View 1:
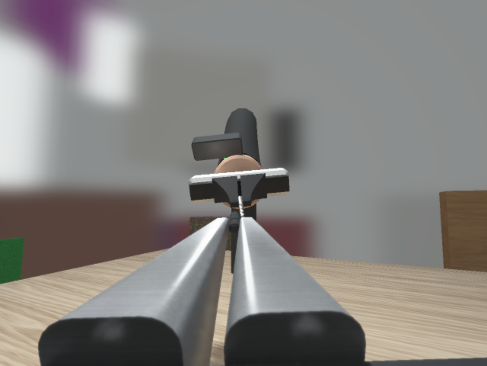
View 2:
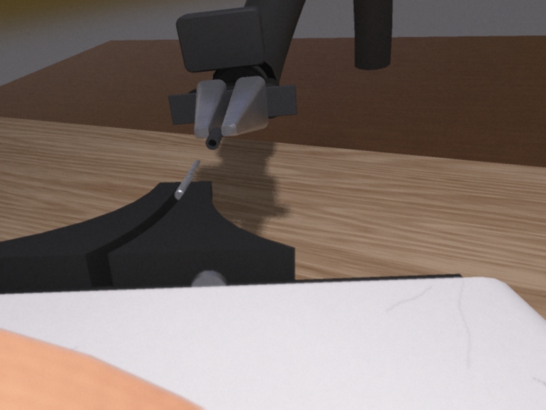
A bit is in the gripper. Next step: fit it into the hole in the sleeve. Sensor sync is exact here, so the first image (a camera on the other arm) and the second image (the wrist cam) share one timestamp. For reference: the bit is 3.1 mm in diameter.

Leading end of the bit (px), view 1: (243, 217)
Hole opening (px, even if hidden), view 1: (234, 216)
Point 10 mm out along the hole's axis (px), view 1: (234, 211)
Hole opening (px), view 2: (212, 143)
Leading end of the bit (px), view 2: (198, 163)
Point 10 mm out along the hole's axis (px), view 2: (210, 148)
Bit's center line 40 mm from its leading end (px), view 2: (183, 188)
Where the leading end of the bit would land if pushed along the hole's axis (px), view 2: (201, 155)
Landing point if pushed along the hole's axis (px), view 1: (243, 223)
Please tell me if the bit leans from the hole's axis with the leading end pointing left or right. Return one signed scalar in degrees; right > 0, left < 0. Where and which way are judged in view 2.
-1
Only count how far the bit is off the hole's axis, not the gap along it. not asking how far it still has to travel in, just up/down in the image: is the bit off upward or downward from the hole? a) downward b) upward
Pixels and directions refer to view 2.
a
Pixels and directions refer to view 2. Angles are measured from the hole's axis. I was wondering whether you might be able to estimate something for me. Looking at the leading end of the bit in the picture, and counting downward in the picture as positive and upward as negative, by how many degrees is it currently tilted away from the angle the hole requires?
+4°
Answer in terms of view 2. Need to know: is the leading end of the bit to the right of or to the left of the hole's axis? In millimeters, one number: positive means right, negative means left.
-5.0
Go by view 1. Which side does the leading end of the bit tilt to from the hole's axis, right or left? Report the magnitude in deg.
Right, 1 degree
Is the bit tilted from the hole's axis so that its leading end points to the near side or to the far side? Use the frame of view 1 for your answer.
Far side
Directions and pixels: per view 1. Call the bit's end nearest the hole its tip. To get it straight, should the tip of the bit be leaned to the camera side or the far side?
Lean it 4° to the camera side.
